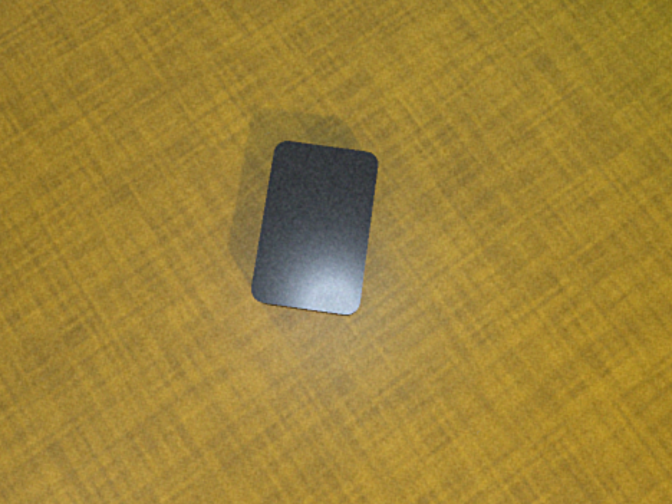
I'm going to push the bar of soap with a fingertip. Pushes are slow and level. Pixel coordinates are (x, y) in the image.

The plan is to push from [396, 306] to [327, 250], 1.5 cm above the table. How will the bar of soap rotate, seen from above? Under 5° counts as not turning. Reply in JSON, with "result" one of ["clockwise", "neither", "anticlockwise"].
{"result": "clockwise"}
